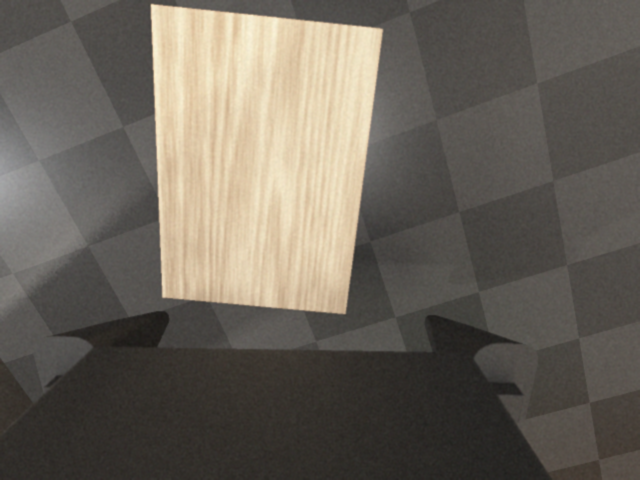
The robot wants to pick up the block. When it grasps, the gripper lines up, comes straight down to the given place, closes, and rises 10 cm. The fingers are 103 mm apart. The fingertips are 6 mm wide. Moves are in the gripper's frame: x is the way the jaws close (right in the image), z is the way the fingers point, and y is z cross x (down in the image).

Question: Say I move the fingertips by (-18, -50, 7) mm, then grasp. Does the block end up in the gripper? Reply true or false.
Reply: true
